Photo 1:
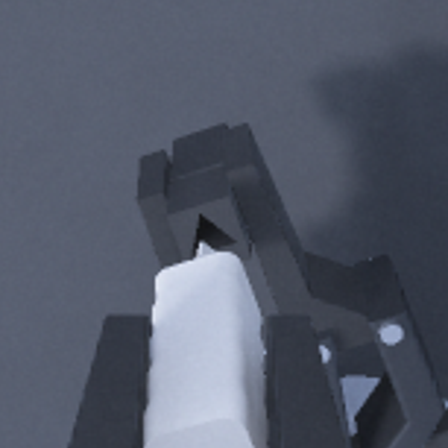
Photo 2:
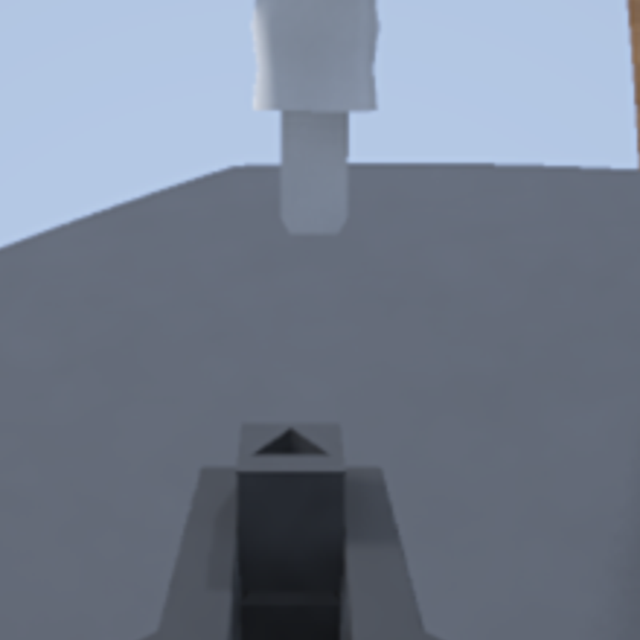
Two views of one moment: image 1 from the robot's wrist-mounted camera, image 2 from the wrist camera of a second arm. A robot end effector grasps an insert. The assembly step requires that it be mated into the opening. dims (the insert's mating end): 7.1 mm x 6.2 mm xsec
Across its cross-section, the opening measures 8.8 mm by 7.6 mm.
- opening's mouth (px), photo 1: (209, 237)
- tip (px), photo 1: (209, 257)
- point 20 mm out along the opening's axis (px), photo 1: (209, 291)
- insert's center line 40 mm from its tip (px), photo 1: (208, 406)
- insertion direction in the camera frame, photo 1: [0.01, -0.56, 0.83]
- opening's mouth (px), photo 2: (290, 445)
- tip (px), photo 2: (313, 230)
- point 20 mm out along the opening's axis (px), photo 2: (290, 272)
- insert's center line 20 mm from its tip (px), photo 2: (314, 50)
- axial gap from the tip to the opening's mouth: 23 mm
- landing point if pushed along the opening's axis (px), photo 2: (312, 420)
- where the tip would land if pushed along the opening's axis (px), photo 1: (209, 198)
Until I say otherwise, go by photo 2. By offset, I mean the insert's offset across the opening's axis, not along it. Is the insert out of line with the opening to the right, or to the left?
right
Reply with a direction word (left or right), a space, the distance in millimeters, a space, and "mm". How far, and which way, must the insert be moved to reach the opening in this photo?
left 2 mm
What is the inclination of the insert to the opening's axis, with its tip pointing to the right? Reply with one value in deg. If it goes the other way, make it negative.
0
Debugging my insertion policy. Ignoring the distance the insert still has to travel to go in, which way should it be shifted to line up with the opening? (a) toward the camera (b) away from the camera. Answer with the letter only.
a
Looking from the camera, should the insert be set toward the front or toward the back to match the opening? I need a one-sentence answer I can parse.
It should be set toward the front.
